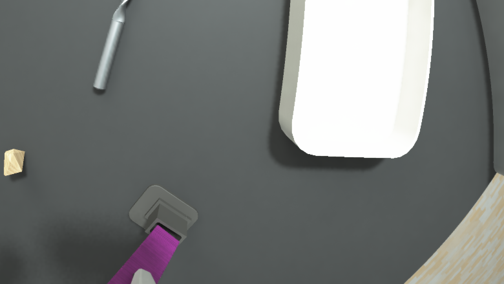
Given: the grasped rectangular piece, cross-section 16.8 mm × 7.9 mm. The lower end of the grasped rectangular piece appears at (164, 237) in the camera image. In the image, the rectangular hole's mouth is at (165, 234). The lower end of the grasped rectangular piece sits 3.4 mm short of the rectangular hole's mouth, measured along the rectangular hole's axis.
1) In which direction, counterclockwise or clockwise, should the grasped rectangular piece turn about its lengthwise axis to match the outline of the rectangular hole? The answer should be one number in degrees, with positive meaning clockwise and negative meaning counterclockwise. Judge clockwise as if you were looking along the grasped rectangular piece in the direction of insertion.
1

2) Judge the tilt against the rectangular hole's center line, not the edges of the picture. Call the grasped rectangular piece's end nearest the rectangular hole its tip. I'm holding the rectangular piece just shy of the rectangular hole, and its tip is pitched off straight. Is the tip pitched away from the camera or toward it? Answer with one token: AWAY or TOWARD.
AWAY

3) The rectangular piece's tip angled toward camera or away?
away
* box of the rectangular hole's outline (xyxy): [148, 221, 182, 246]
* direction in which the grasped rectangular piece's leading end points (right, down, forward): [0.18, 0.06, 0.98]
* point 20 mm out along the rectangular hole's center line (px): (163, 254)
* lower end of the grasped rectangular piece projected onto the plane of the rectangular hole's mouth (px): (165, 234)
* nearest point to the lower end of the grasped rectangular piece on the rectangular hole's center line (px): (165, 237)
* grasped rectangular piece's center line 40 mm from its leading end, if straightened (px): (158, 282)
